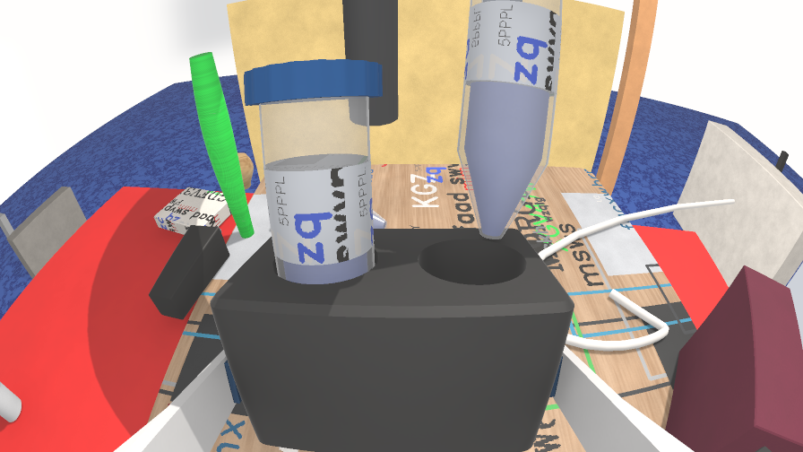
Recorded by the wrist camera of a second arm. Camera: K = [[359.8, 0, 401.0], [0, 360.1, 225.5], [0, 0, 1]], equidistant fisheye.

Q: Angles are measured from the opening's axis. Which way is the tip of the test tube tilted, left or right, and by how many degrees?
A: Left, 5 degrees
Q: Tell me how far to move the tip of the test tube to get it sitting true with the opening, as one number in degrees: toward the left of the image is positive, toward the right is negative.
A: -5°
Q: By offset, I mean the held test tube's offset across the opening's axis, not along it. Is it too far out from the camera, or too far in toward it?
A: Too far out from the camera, 15.0 mm.
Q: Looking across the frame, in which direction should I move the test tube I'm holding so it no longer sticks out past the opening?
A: To the left.
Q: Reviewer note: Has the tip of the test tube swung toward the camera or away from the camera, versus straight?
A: The tip has swung 4° toward the camera.
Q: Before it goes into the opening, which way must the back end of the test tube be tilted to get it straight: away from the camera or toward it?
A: The back end must be tilted 4° toward the camera.
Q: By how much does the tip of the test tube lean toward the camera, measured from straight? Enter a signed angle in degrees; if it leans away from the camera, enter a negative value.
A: 4°
